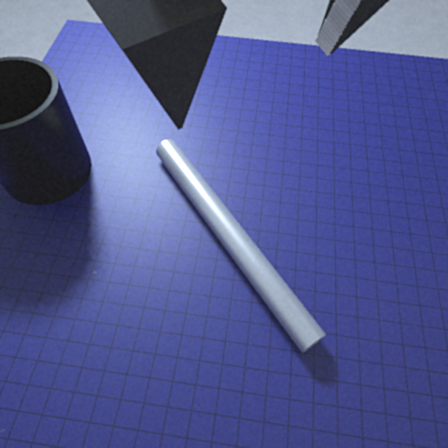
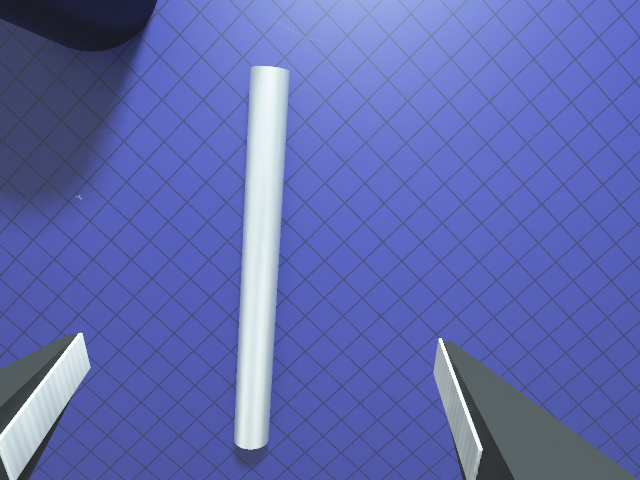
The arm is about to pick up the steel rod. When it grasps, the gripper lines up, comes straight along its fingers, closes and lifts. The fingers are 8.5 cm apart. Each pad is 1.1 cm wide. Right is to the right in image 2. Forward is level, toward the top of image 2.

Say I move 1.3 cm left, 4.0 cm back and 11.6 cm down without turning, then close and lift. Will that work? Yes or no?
Yes

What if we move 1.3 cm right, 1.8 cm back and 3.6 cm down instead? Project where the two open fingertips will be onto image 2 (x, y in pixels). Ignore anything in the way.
[183, 357] and [445, 361]

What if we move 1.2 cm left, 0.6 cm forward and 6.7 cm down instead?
[140, 263] and [363, 266]

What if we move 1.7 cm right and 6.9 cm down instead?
[217, 277] and [436, 281]
